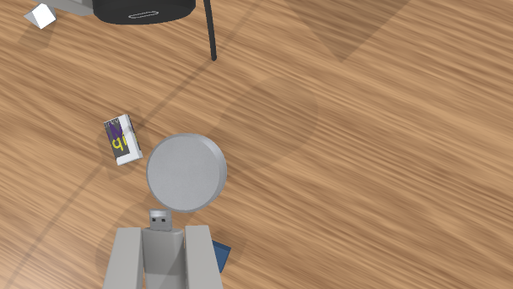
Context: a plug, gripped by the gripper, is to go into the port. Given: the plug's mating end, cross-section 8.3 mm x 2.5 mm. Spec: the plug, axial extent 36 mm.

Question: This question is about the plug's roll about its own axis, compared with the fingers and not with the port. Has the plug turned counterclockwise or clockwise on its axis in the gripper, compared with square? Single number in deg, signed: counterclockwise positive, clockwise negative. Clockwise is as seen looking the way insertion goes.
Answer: 29
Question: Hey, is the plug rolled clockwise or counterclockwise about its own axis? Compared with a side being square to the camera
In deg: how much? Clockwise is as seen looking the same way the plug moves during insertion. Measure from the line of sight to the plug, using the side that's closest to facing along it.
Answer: counterclockwise, 32°
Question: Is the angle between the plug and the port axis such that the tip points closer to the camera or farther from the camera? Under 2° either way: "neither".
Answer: neither
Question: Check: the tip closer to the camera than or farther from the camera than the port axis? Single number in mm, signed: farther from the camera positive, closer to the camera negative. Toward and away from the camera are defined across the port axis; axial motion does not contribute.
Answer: 0.0
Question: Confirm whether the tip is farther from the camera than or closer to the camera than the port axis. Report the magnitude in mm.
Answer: 0.0 mm
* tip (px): [159, 209]
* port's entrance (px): [143, 14]
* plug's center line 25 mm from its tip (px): [165, 280]
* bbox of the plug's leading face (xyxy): [148, 208, 171, 210]
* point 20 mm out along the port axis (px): [149, 82]
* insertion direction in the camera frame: [-0.08, -0.98, -0.21]
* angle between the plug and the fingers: 71°
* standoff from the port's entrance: 60.5 mm
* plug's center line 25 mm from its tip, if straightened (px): [165, 280]
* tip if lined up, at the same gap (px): [159, 209]
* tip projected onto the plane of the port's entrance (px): [143, 14]
